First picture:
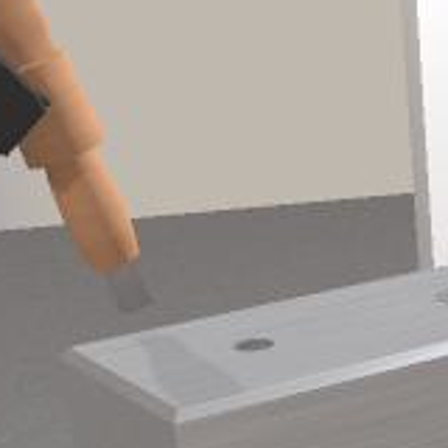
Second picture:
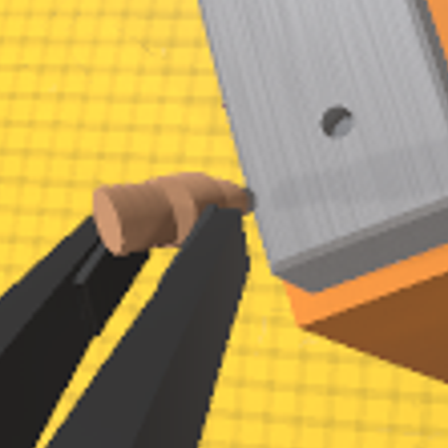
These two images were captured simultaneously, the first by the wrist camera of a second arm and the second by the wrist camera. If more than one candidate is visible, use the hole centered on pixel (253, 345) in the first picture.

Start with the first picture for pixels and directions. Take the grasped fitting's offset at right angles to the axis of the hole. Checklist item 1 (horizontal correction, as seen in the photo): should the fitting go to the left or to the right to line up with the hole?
Right
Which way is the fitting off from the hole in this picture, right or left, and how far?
Left, 13 mm
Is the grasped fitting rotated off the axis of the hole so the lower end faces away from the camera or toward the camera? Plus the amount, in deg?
away, 3 degrees
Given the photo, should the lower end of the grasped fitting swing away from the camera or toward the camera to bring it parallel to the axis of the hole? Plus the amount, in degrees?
toward, 3 degrees
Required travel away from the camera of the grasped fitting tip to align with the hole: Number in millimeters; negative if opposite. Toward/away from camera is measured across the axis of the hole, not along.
-12
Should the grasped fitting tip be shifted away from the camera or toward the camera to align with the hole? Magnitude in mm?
toward, 12 mm
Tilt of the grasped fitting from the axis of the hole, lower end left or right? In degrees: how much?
right, 15 degrees
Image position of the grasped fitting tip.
(136, 306)
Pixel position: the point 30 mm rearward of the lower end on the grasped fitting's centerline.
(25, 62)
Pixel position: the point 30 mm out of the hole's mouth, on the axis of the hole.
(221, 74)
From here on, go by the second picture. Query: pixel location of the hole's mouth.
(337, 122)
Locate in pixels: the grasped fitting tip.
(243, 201)
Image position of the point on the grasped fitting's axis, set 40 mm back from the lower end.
(128, 217)
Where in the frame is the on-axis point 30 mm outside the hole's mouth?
(267, 54)
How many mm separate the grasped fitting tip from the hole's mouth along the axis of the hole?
3 mm
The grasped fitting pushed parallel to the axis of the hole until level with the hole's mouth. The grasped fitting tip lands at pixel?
(250, 205)
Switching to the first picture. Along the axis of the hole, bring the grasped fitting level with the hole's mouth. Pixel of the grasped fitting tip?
(140, 329)
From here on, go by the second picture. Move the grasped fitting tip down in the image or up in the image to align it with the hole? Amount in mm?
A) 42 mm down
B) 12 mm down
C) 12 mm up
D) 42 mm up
C
